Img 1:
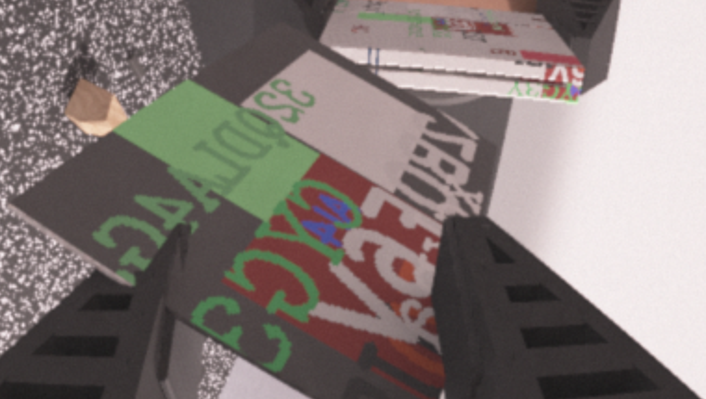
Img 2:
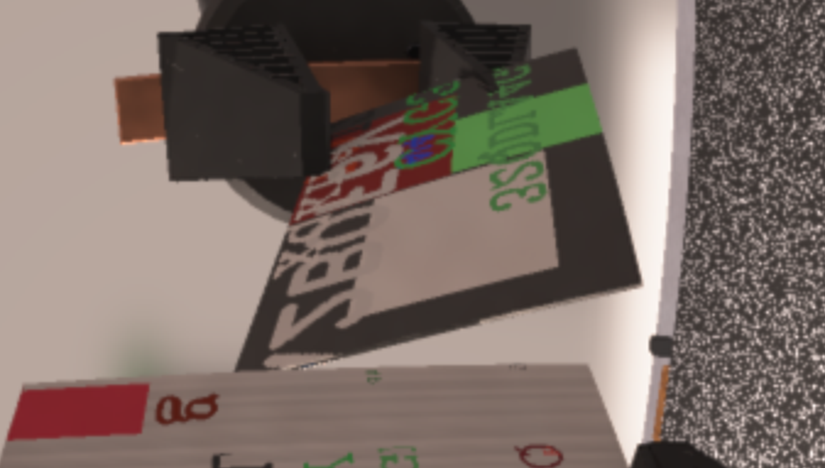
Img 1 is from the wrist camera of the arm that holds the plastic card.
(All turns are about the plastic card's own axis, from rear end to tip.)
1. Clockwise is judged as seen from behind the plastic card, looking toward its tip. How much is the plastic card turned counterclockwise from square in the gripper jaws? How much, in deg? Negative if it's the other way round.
-26
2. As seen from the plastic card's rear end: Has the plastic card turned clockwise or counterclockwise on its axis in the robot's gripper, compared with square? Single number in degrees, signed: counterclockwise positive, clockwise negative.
-26
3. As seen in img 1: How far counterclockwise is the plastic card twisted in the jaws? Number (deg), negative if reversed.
-26
